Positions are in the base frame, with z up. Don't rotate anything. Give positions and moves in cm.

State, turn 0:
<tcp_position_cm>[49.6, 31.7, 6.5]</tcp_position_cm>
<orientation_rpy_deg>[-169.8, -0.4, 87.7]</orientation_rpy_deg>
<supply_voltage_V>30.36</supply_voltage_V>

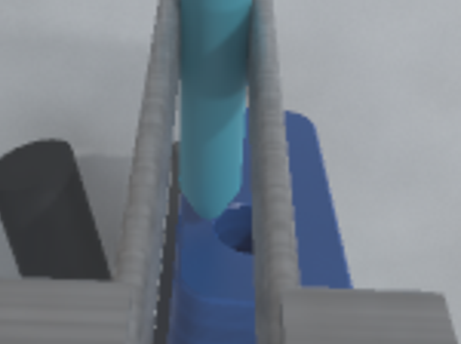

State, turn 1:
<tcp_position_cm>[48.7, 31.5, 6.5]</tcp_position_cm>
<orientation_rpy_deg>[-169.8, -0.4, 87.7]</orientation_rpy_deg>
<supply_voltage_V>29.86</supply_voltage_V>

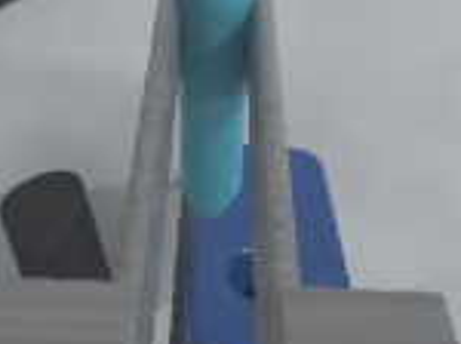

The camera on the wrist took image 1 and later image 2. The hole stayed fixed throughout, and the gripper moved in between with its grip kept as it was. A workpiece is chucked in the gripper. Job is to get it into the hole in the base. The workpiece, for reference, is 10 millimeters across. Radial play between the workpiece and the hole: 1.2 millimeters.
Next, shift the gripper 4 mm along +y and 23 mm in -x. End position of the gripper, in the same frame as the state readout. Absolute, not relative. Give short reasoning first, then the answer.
Now at [48.7, 31.5, 6.5]
Move by [-2.3, 0.4, 0.0]
x: 48.7 - 2.3 = 46.4
y: 31.5 + 0.4 = 31.9
z: 6.5 + 0.0 = 6.5
=> [46.4, 31.9, 6.5]

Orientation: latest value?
[-169.8, -0.4, 87.7]
